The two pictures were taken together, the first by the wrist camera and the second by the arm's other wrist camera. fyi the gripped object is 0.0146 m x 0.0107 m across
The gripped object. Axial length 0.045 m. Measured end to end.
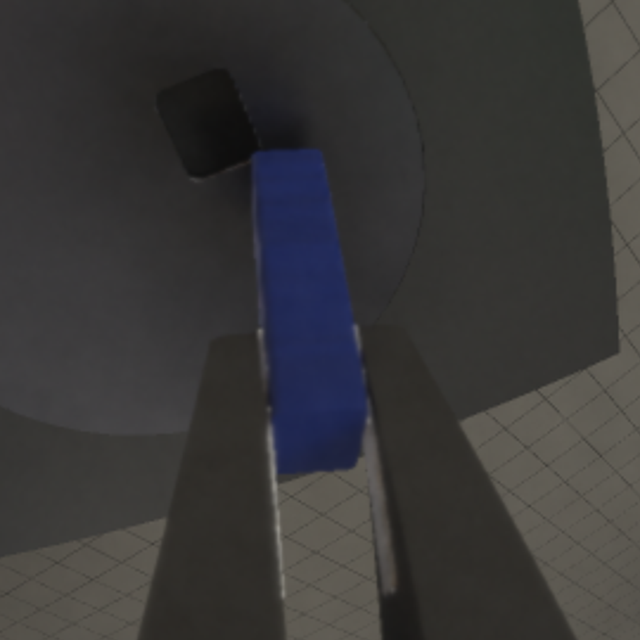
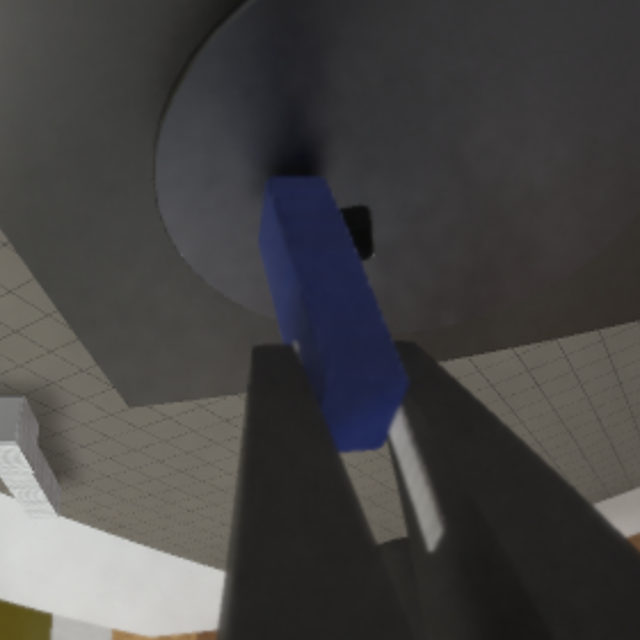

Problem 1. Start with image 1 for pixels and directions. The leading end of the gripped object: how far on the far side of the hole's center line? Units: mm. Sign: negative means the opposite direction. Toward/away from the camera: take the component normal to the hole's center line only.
11.7
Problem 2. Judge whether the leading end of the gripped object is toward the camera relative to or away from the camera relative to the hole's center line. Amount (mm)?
11.7 mm away
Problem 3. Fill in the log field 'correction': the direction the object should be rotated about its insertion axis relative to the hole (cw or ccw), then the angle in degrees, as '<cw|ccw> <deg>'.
ccw 19
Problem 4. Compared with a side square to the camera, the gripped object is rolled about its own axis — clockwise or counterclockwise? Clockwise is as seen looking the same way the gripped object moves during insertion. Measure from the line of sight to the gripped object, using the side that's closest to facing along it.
clockwise
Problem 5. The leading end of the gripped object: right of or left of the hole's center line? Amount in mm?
9.3 mm right
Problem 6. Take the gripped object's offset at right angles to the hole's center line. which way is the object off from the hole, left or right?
right
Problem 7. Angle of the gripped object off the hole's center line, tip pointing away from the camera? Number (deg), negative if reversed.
-12
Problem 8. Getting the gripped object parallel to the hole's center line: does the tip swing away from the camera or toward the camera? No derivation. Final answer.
away
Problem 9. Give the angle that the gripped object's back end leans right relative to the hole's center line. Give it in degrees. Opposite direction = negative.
-6
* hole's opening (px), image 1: (208, 126)
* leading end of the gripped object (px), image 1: (286, 187)
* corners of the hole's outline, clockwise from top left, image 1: (150, 96), (226, 65), (264, 155), (192, 183)
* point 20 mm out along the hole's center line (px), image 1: (218, 188)
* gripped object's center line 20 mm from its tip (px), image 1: (298, 283)
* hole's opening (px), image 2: (340, 238)
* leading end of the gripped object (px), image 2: (291, 212)
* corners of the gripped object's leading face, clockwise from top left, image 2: (266, 176), (328, 177), (315, 246), (256, 246)
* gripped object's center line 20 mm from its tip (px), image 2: (317, 289)
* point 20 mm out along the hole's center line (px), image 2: (355, 328)
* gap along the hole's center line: 3.1 mm
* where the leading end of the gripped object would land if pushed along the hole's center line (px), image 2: (290, 199)
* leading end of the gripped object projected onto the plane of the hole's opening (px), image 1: (283, 178)
